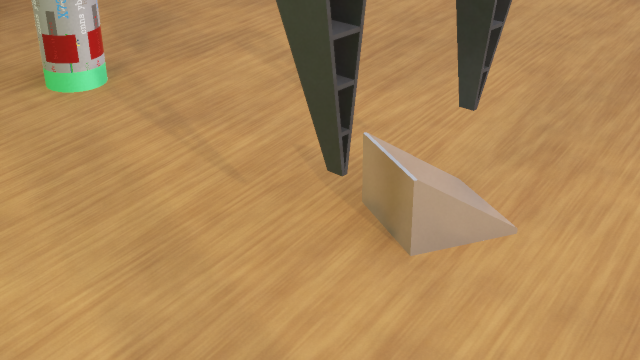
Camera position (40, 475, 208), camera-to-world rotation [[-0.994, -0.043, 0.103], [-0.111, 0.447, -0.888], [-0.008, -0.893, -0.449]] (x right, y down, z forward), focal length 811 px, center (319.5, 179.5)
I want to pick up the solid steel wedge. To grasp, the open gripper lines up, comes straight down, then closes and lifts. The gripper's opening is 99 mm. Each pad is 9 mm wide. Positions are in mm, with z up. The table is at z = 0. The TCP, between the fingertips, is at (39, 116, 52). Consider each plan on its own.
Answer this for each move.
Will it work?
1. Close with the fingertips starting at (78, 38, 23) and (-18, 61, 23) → No
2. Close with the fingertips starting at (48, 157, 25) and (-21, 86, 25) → No
